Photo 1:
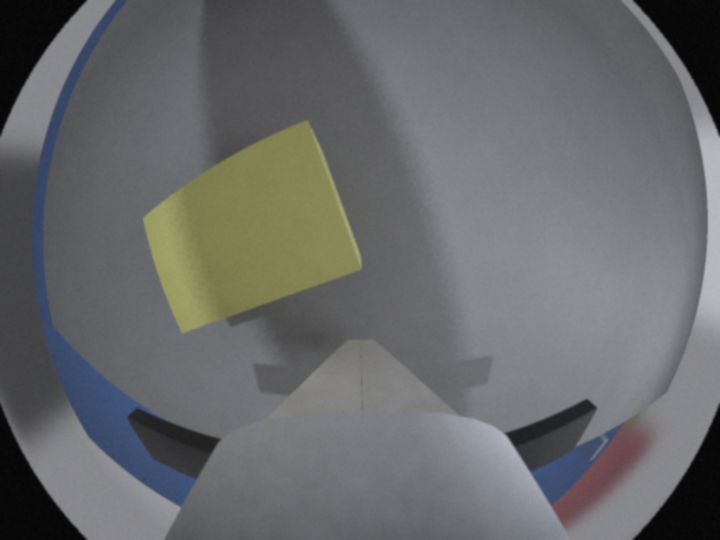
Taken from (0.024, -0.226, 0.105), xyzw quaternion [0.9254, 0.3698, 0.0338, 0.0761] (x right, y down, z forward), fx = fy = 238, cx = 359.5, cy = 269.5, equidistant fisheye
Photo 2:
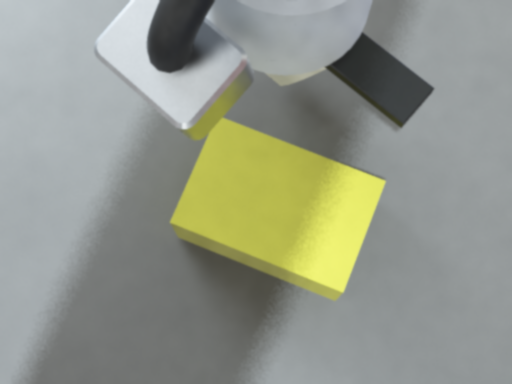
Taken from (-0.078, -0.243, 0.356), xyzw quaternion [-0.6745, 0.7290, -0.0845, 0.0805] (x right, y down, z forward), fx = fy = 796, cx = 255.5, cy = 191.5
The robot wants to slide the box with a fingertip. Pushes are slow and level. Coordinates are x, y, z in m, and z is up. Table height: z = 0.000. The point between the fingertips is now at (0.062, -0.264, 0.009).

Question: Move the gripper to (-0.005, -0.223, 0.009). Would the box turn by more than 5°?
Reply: Yes

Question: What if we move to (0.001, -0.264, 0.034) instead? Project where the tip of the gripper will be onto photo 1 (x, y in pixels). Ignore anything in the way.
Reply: (230, 269)

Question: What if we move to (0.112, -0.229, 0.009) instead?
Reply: (480, 359)
